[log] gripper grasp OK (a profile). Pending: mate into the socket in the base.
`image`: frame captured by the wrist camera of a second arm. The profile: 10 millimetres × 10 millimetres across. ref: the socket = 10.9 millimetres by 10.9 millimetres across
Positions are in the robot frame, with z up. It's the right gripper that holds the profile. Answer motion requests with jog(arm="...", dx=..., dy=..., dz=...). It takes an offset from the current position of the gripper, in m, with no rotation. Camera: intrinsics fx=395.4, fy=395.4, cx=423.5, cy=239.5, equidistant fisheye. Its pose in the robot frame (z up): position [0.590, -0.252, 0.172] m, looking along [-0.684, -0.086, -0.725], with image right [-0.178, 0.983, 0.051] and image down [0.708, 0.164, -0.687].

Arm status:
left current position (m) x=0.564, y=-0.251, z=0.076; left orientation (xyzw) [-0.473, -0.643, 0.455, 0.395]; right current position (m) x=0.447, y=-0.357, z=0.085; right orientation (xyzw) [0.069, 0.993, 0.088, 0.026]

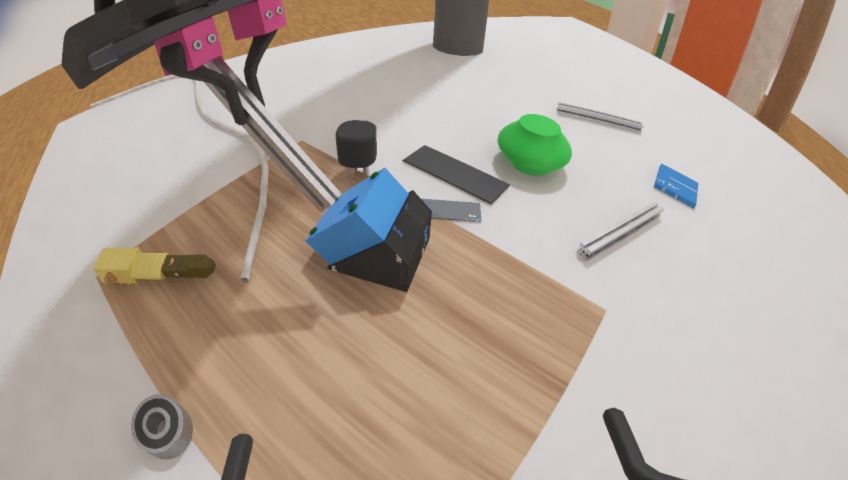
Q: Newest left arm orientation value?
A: [-0.473, -0.643, 0.455, 0.395]
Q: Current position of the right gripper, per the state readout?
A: x=0.447, y=-0.357, z=0.085
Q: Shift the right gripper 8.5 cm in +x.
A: jog(arm="right", dx=0.085, dy=0.000, dz=0.000)
